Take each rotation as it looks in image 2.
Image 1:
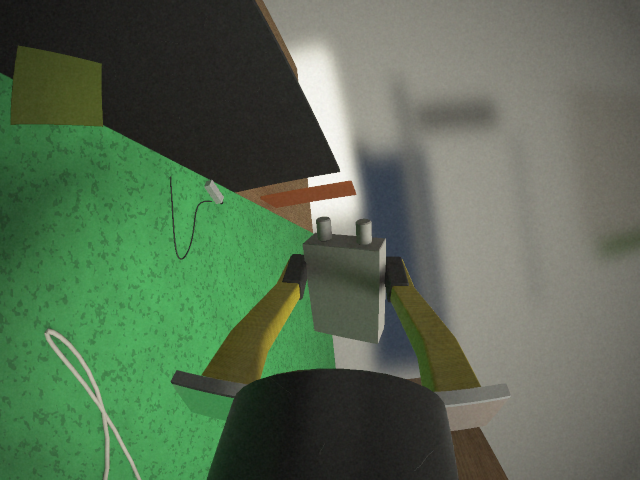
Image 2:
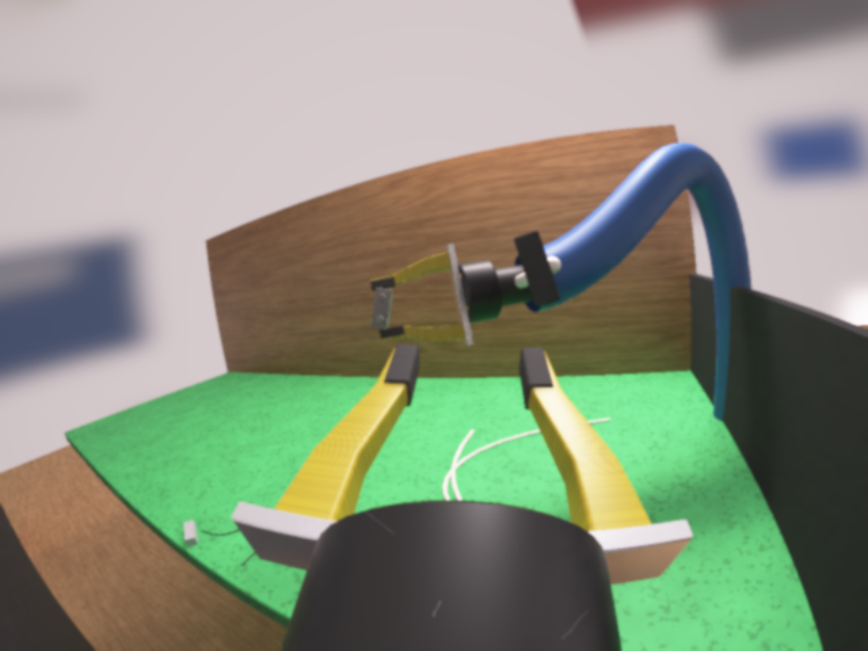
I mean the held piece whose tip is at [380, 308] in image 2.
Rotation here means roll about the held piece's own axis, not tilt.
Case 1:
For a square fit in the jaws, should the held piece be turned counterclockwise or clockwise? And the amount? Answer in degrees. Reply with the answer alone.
Counterclockwise, 19°
